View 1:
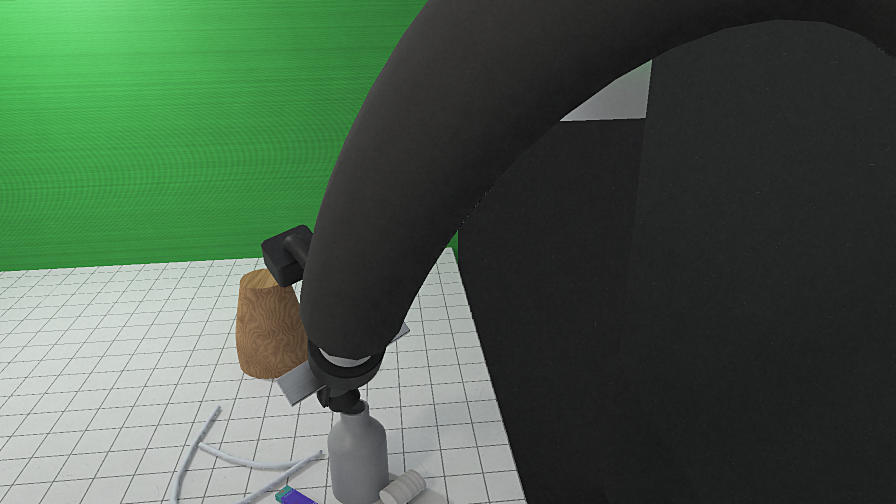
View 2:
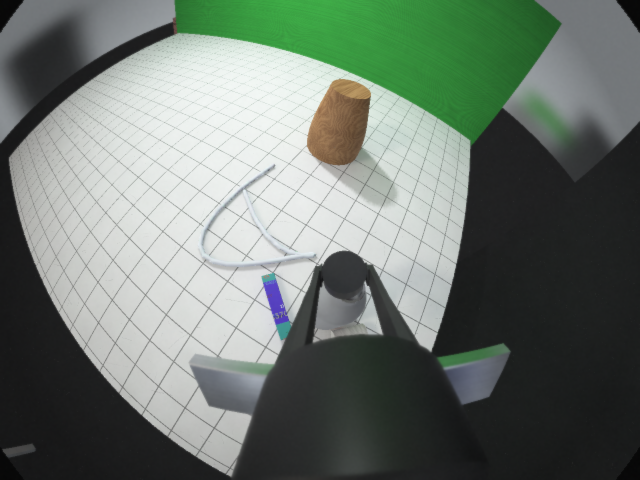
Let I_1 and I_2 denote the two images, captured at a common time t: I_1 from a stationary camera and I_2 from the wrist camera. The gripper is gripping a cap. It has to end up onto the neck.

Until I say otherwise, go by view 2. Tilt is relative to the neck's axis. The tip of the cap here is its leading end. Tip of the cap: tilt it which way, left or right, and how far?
15° to the left

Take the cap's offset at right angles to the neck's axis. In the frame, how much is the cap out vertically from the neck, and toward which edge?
3 mm, toward the top edge

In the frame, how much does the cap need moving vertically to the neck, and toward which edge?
3 mm, toward the bottom edge

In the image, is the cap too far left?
Yes

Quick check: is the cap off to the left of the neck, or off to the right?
It's off to the left.

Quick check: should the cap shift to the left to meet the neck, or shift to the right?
It should shift to the right.
